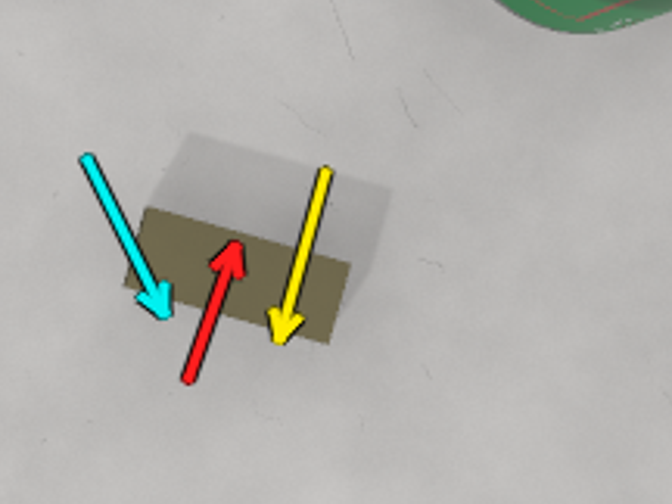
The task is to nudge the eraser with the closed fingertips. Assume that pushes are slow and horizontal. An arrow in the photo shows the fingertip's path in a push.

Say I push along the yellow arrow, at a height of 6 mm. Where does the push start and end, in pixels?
From (325, 171) to (279, 338)

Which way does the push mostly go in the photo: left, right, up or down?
down

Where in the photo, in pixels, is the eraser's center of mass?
(235, 275)

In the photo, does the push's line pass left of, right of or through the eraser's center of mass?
Right of it

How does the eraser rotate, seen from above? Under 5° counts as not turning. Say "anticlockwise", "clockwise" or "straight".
clockwise
